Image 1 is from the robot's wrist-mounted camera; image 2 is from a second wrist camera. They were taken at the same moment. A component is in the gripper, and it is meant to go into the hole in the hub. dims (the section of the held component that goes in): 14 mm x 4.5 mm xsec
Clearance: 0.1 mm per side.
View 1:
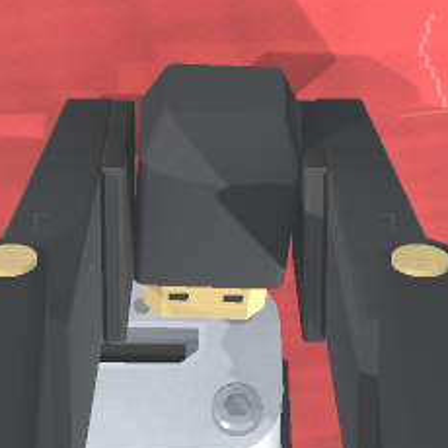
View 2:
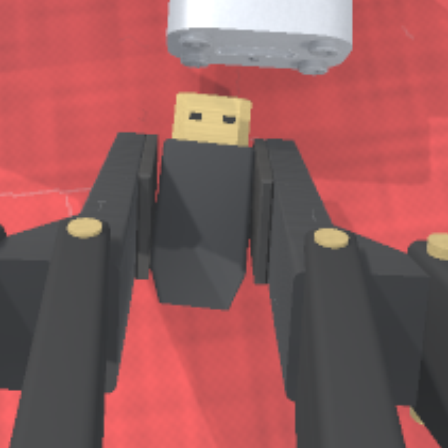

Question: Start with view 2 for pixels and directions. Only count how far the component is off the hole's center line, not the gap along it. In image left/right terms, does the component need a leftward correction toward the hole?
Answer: No
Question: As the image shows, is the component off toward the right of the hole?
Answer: No
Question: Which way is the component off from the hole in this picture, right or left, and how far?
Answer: Left, 7.6 mm
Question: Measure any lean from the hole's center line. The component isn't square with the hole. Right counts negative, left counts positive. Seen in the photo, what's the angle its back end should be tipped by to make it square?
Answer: -2.4°
